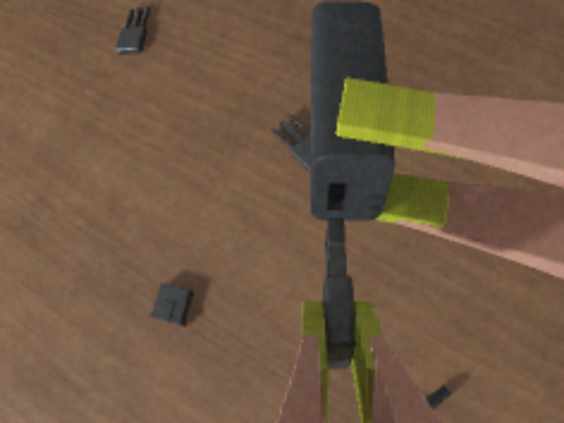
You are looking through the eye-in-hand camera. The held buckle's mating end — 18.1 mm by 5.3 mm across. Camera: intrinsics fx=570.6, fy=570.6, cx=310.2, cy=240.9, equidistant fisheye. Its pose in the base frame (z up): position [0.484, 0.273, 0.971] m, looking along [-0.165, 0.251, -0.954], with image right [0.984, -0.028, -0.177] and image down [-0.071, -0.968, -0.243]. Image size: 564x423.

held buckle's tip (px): (334, 230)
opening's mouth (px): (337, 197)
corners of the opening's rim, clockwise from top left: (328, 182), (348, 183), (344, 210), (326, 210)
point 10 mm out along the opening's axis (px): (337, 226)
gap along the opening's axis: 10.2 mm
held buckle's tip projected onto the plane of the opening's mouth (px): (333, 202)
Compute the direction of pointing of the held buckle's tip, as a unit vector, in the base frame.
[-0.03, 0.96, -0.27]
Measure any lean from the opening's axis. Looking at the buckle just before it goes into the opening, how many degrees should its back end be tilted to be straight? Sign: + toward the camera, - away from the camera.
-7°
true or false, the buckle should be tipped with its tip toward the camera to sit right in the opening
true
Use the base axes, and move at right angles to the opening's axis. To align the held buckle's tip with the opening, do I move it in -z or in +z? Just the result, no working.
+z
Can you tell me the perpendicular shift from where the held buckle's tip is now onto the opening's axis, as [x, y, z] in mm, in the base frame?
[1.4, 0.5, 3.0]
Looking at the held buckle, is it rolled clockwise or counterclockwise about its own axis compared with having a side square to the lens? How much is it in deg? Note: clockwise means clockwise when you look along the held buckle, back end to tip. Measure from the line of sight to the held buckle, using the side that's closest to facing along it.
clockwise, 4°
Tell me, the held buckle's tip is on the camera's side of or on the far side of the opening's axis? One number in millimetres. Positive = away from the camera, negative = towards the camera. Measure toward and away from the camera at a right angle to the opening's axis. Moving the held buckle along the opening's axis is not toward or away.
3.2
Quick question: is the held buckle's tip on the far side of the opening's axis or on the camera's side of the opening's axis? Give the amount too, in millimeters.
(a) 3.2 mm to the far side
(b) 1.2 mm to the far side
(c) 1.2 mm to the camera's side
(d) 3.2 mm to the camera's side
a
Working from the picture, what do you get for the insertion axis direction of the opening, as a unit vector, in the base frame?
[0.00, 0.99, -0.15]
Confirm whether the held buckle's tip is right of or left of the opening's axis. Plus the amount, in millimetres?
left, 1.0 mm
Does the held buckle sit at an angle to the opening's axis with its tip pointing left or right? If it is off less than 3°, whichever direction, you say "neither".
neither
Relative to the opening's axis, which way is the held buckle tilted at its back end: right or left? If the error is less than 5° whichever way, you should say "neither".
neither
